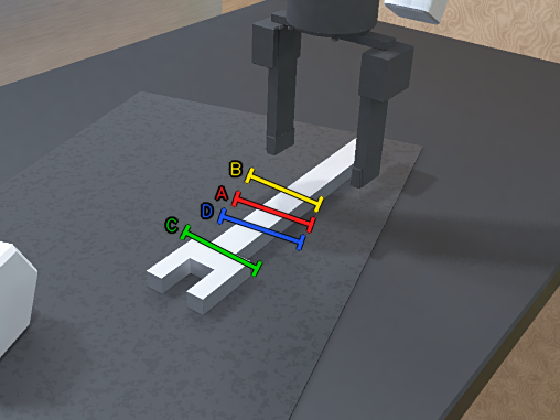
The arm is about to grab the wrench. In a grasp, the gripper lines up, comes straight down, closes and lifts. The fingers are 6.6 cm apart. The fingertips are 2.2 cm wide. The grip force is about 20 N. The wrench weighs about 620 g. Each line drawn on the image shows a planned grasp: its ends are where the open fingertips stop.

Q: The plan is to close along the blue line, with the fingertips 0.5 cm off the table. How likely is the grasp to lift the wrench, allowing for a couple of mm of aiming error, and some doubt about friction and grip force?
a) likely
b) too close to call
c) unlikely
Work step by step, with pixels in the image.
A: Open fingertips: (221, 216) and (300, 242)
Way in: clear.
The fingers overlap it by 0.7 cm from their tips.
Width at the pads: 2.3 cm
Once gripped, the pads press on it head-on.
Weight: about 620 g
Center of mass: (277, 214), 2.3 cm horizontally from the middle of where it's gripped
The pads can hold that.
Answer: a
